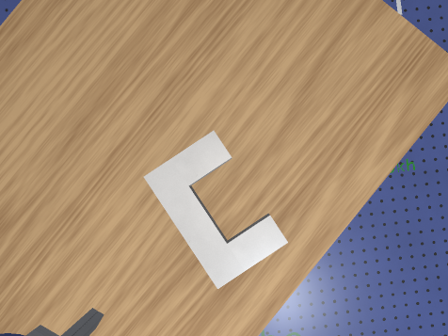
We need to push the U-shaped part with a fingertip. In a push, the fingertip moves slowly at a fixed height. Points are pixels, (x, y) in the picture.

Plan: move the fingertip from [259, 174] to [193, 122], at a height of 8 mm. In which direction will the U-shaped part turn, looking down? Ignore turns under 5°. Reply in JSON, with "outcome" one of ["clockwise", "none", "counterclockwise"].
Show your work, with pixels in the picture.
In the picture, it goes mostly left.
The center of mass is at [210, 212].
The push's line passes above the center of mass.
Pushing left, above the center of mass, turns it counterclockwise.
Answer: {"outcome": "counterclockwise"}
